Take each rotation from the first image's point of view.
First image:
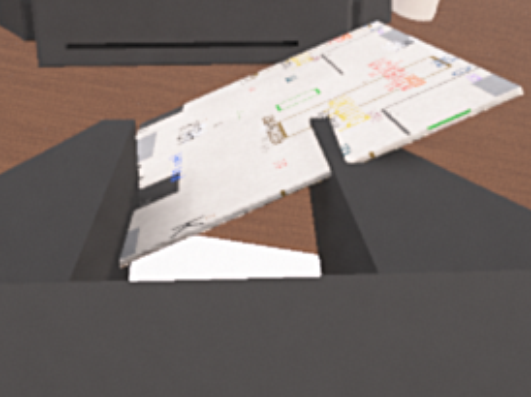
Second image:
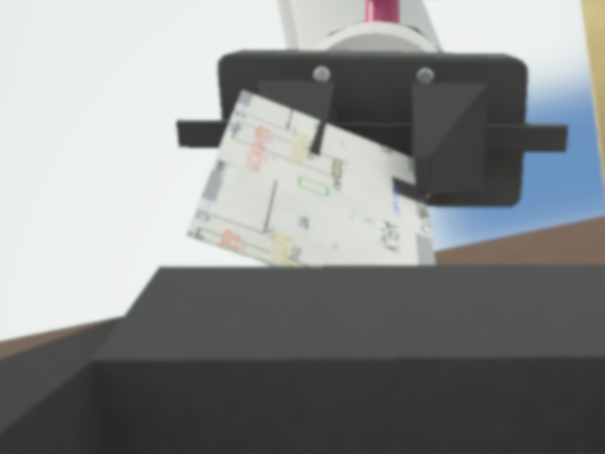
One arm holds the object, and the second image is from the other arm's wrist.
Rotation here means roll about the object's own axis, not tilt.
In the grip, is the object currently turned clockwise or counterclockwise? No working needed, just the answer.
counterclockwise
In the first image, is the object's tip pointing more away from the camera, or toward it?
away
